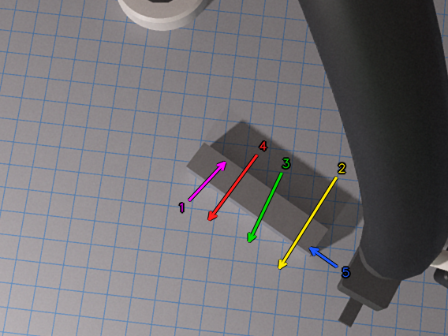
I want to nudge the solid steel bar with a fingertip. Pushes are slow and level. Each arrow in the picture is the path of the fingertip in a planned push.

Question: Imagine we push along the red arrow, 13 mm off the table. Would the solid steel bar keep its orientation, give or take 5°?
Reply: No.
